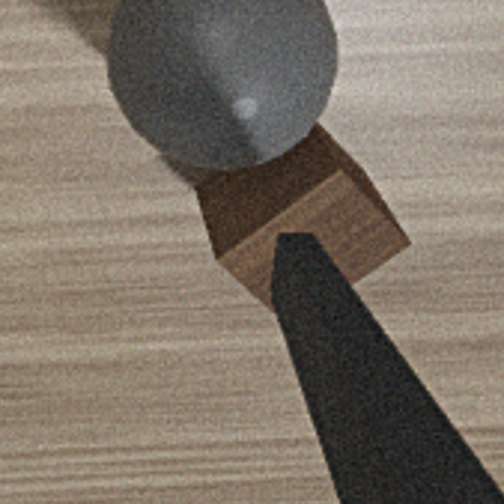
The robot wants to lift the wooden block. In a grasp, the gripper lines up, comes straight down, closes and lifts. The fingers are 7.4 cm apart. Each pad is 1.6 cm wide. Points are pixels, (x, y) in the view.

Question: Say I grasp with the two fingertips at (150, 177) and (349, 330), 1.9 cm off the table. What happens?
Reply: It's held firmly, and lifts cleanly.
